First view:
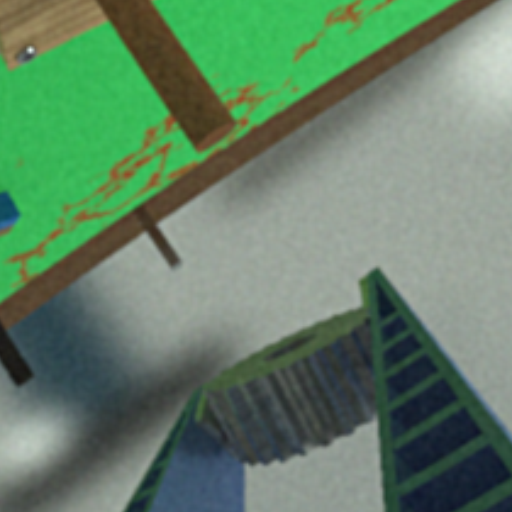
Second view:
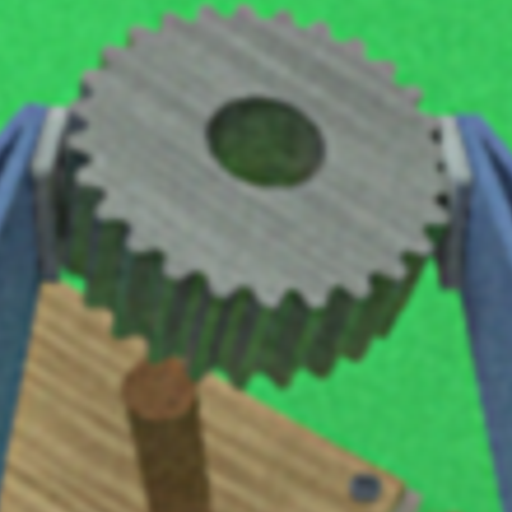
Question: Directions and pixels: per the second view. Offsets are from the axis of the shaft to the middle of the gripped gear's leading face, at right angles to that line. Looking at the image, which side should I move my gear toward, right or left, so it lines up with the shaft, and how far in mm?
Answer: Left, 11.9 mm

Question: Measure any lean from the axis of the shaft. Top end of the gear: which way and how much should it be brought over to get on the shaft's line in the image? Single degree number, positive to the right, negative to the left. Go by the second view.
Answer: -11°

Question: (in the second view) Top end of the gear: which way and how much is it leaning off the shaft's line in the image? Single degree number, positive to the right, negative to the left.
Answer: 11°

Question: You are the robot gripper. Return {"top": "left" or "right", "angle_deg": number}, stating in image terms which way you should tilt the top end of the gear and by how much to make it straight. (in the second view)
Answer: {"top": "left", "angle_deg": 11}

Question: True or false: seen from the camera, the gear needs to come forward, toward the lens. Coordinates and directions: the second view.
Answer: False

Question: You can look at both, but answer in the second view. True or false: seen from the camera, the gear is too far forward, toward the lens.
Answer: True

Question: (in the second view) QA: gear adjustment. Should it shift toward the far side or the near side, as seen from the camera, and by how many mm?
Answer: Far side, 6.6 mm
